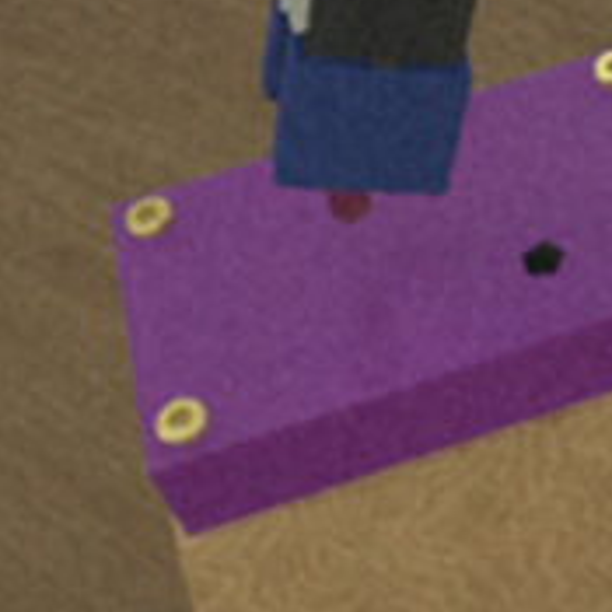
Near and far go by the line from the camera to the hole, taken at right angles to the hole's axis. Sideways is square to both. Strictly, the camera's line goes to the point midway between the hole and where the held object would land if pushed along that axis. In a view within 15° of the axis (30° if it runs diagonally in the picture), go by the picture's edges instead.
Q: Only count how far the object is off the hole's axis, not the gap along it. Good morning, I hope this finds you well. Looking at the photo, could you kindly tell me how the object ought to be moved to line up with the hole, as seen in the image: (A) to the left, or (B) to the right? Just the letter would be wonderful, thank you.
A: B
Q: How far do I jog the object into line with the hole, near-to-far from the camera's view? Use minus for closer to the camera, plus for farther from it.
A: -15.4 mm
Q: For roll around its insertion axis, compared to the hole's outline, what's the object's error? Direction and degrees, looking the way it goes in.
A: Clockwise 21°
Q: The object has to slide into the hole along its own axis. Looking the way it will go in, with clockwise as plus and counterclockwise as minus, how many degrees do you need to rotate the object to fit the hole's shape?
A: -21°
